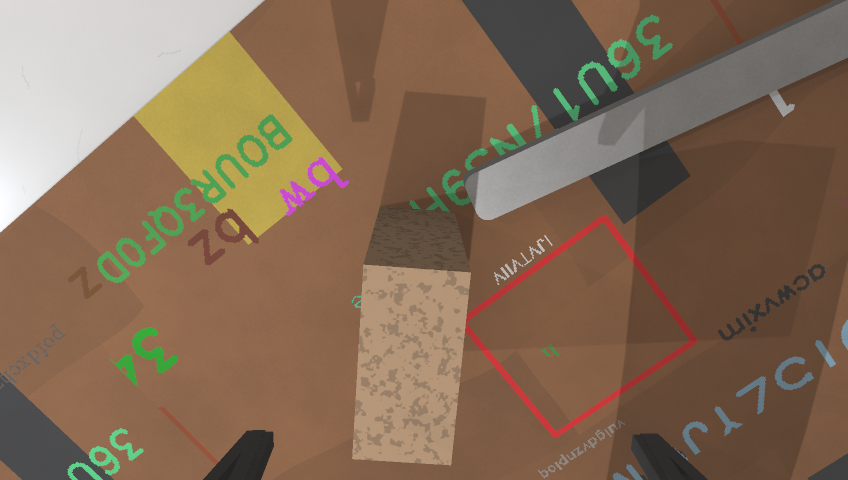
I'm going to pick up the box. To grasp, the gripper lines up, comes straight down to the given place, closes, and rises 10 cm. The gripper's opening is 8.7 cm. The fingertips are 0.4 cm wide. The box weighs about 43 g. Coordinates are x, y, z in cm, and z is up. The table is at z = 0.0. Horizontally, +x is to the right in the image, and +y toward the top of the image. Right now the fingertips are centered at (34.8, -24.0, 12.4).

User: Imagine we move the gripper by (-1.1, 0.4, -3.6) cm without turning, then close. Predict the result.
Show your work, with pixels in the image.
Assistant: Open fingertips: (264, 359) and (557, 362)
Their height above the table: 8.9 cm
Way in: clear.
Between the pads: nothing. They close 0.4 cm short of it.
Answer: The fingers miss it, and close on air.
